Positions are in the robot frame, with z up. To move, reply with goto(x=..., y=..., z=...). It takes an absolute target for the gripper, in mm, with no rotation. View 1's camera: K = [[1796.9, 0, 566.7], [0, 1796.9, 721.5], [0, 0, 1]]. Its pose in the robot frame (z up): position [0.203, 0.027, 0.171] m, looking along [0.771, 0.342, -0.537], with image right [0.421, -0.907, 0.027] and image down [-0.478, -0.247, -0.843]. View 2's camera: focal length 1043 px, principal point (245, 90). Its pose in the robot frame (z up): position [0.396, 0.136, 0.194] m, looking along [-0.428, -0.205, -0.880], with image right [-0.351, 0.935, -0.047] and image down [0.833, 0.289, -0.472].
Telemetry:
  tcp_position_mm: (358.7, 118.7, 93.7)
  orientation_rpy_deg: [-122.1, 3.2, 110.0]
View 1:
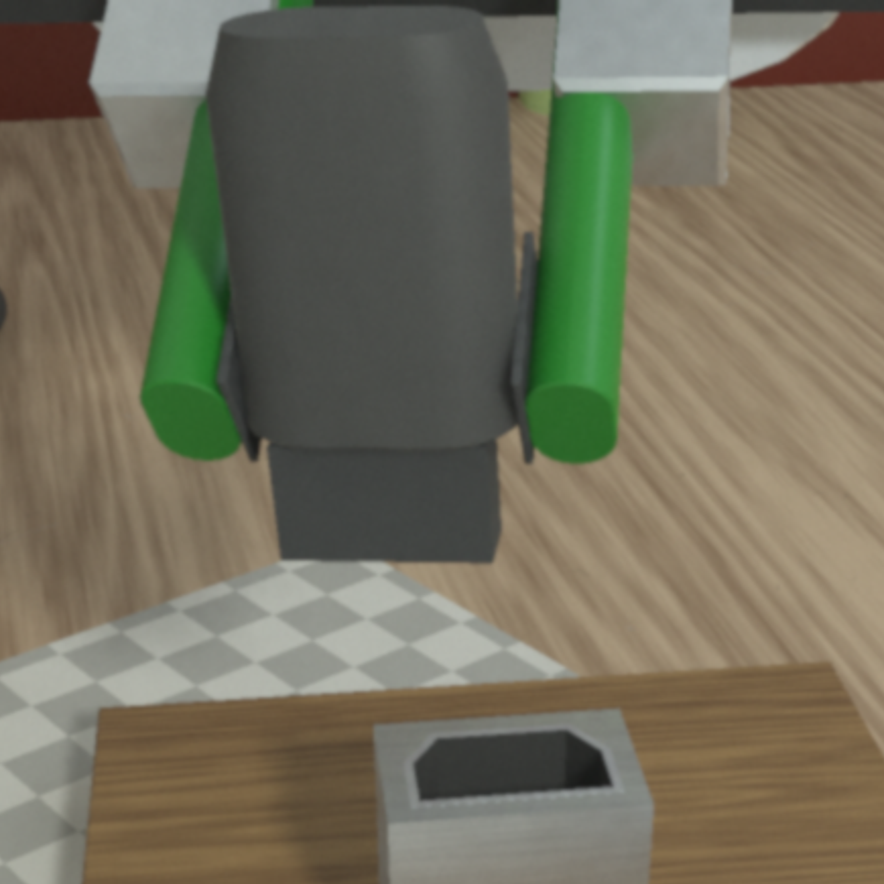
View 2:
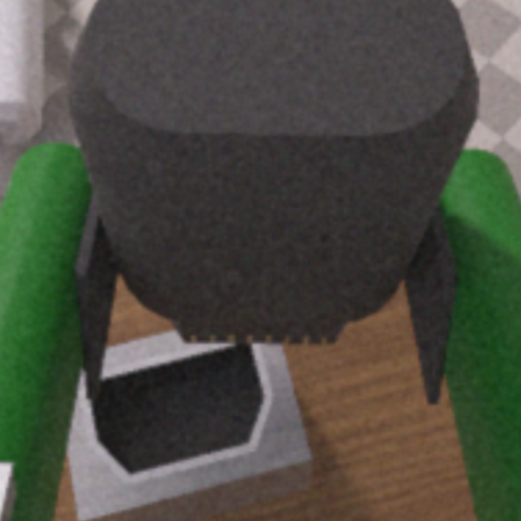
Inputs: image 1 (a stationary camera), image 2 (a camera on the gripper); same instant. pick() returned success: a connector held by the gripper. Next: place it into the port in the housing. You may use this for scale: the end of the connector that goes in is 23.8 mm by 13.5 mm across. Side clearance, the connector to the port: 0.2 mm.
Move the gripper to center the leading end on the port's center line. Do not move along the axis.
goto(x=369.5, y=109.3, z=93.7)
